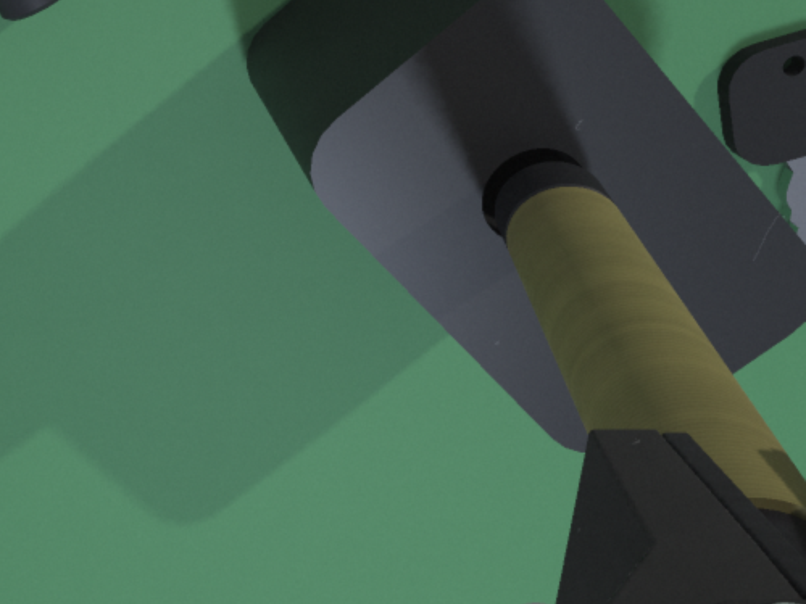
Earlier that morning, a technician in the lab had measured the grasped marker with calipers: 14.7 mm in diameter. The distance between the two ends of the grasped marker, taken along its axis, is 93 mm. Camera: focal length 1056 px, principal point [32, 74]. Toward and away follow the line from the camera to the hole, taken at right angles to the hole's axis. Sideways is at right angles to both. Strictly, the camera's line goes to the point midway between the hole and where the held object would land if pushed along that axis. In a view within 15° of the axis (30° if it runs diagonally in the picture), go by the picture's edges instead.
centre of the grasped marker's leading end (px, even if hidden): [549, 206]
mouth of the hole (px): [534, 196]
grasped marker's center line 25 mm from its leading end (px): [599, 297]
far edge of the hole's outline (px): [567, 228]
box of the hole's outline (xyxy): [481, 148, 588, 243]
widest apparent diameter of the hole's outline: 110 px
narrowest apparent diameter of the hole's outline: 90 px
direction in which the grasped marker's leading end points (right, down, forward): [0.21, -0.32, 0.92]
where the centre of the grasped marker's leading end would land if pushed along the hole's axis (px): [540, 198]
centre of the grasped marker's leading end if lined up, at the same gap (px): [543, 204]
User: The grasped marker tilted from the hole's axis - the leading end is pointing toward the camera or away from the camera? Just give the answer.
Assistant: away
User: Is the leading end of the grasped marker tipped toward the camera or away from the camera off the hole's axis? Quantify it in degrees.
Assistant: away, 9 degrees
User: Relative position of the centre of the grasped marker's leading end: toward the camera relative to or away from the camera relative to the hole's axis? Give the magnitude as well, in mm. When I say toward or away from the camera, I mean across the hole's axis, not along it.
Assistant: away, 1 mm
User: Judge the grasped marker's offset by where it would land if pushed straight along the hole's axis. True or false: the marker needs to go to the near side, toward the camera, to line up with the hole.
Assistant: True
